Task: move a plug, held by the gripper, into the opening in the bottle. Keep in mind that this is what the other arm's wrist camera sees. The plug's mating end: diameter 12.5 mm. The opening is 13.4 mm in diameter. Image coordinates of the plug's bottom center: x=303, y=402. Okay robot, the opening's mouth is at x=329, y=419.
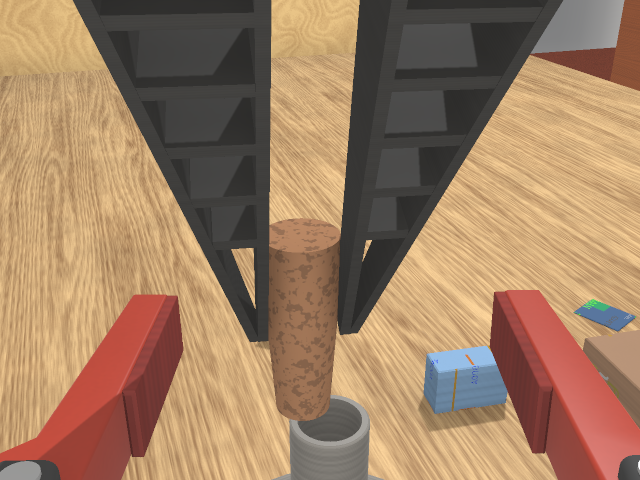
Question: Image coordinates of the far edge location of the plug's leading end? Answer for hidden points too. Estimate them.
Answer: x=303, y=386
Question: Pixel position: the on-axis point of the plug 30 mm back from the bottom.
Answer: x=301, y=263
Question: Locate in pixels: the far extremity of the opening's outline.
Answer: x=329, y=398
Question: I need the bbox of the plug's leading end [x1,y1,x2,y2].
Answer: [276, 386, 329, 420]
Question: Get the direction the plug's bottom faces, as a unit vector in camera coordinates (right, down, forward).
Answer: [0.00, 0.90, 0.44]
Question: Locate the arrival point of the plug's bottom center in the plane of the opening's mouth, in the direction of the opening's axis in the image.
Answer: x=303, y=446
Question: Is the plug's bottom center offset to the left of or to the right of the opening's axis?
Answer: left
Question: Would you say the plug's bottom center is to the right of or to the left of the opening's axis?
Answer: left
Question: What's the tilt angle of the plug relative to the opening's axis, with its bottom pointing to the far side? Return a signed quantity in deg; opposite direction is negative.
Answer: 0
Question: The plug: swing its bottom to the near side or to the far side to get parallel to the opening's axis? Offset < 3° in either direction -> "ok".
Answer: ok
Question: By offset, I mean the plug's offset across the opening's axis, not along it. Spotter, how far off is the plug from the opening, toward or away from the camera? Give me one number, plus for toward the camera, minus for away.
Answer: +7.9 mm
